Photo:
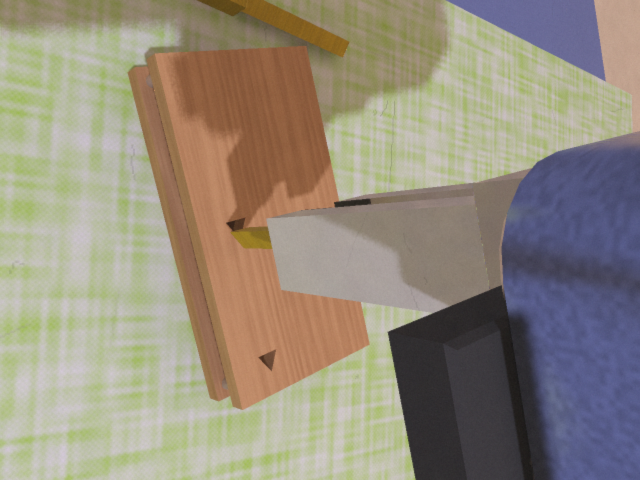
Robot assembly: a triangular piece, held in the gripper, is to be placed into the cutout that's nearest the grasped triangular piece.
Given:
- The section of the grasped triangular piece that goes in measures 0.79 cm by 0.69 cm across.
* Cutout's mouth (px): (237, 226)
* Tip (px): (240, 235)
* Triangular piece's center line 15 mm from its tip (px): (259, 235)
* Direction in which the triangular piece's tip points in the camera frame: [-0.53, 0.00, 0.84]
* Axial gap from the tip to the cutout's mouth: 0.8 cm
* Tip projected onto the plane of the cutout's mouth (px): (229, 236)
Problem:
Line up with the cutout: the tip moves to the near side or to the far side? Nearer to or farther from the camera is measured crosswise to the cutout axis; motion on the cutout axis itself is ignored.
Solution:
Far side
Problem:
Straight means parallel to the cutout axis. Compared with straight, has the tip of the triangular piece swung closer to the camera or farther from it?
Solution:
farther
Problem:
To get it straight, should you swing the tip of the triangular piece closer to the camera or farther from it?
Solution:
closer
